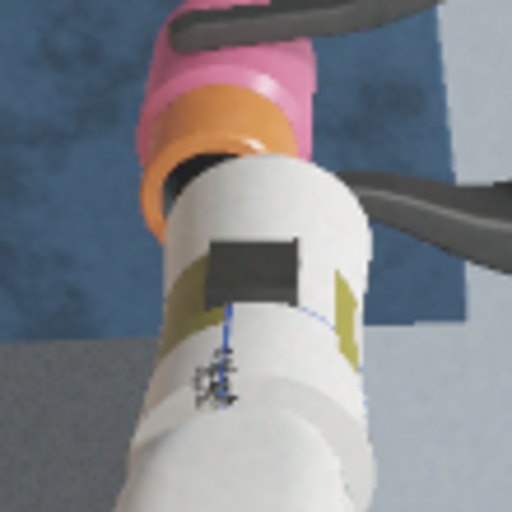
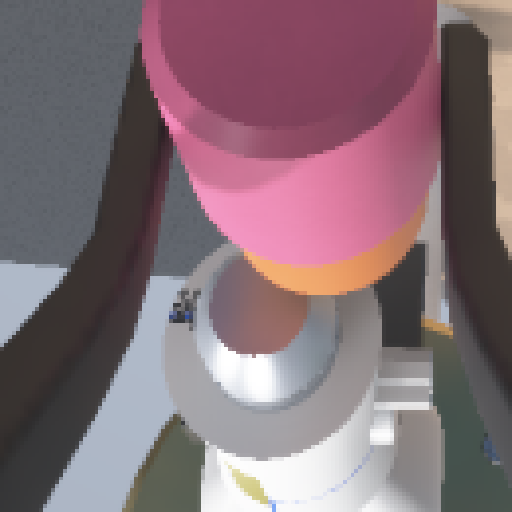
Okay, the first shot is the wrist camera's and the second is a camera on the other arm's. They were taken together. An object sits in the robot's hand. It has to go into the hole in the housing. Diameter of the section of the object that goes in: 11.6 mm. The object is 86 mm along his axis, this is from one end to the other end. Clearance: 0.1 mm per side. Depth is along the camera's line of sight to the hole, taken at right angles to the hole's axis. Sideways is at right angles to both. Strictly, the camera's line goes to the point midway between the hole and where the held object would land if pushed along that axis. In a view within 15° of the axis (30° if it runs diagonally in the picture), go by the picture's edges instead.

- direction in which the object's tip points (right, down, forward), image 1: [-0.03, -0.51, 0.86]
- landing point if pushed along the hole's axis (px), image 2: (247, 271)
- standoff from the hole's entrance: 8.3 mm
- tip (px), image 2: (259, 303)
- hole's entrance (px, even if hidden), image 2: (330, 193)

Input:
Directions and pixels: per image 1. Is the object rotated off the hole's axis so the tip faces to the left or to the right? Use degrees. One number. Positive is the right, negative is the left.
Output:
0
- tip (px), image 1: (271, 190)
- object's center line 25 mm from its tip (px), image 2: (289, 381)
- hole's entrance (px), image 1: (217, 202)
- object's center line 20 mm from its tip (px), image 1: (263, 302)
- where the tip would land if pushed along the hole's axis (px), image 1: (274, 150)

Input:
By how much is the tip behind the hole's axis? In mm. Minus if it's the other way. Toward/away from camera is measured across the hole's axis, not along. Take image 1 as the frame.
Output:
-6.7
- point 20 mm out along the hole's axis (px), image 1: (204, 308)
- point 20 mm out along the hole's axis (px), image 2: (347, 271)
